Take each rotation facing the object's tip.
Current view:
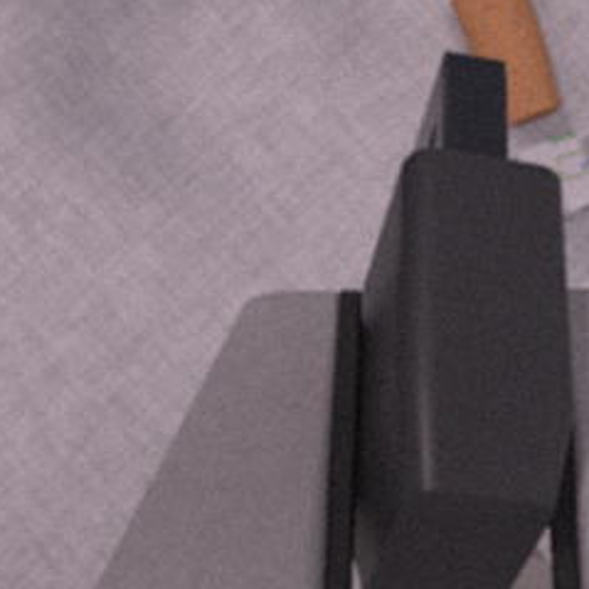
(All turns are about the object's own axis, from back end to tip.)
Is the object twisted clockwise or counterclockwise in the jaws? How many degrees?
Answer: Counterclockwise, 14 degrees
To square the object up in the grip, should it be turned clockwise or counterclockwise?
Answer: Clockwise
